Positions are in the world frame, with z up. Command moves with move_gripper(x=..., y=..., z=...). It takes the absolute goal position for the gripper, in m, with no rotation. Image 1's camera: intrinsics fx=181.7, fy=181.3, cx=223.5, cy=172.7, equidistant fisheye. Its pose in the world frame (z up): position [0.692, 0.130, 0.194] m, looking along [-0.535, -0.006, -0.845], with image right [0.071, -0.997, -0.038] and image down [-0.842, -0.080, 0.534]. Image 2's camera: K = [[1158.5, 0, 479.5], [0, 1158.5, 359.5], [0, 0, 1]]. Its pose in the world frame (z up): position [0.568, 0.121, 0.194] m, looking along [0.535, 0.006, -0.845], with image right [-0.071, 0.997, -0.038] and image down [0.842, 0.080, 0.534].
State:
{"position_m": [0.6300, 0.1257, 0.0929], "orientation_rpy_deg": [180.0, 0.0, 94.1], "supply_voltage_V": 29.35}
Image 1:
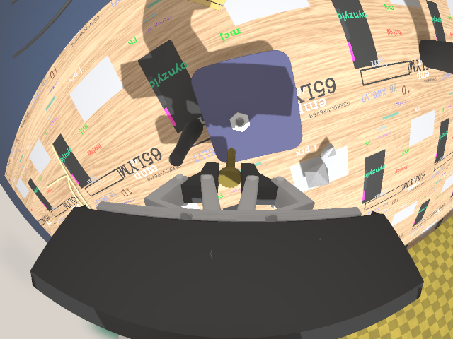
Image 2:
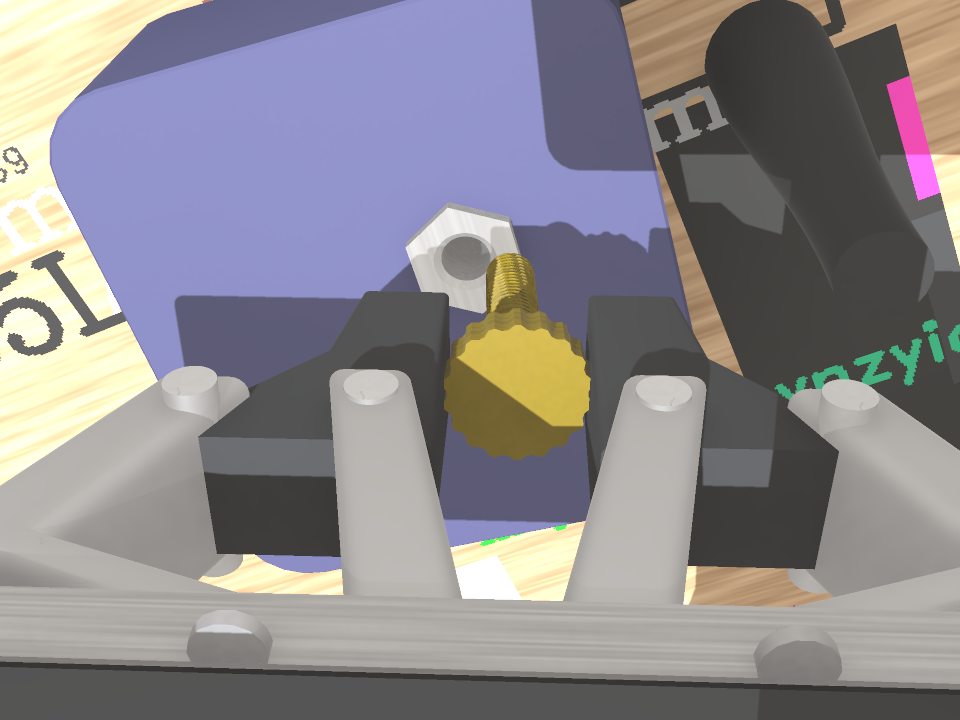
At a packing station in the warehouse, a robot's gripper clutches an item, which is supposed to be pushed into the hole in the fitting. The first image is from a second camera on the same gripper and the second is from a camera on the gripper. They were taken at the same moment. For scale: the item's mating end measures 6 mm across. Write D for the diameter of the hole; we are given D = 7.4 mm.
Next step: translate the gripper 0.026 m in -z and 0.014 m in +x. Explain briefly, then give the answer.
Now at [0.6300, 0.1257, 0.0929]
Move by [0.0140, 0.0000, -0.0260]
x: 0.6300 + 0.0140 = 0.6440
y: 0.1257 + 0.0000 = 0.1257
z: 0.0929 - 0.0260 = 0.0669
=> move_gripper(x=0.6440, y=0.1257, z=0.0669)
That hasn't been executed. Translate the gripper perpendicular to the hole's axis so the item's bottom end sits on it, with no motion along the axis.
move_gripper(x=0.6445, y=0.1198, z=0.0929)
